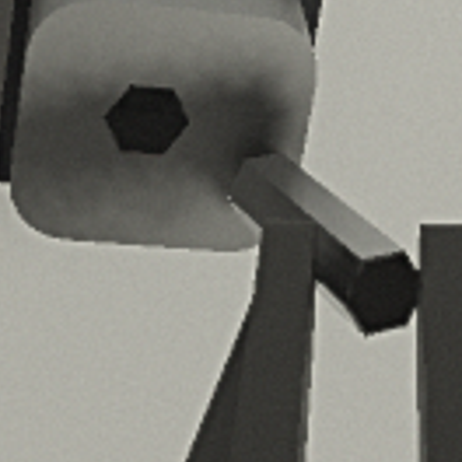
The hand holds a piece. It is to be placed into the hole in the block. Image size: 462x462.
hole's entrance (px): [147, 121]
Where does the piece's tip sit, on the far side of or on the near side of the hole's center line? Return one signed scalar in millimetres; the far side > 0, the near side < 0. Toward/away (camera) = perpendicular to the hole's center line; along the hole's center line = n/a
+8.5
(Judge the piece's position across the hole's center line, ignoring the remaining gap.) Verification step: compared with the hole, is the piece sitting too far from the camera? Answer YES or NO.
YES
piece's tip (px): [263, 188]
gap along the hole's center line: 2.4 mm
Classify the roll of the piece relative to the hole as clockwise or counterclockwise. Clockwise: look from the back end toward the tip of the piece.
counterclockwise
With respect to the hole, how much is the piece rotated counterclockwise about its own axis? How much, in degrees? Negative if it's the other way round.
+9.3
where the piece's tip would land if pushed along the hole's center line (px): [261, 177]
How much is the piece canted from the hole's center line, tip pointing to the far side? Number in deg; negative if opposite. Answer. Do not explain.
+9.2
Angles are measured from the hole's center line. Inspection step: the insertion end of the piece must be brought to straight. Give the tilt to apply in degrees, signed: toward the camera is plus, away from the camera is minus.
9.2°
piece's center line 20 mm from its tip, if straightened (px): [282, 294]
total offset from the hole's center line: 14.2 mm
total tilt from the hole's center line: 18.7 deg
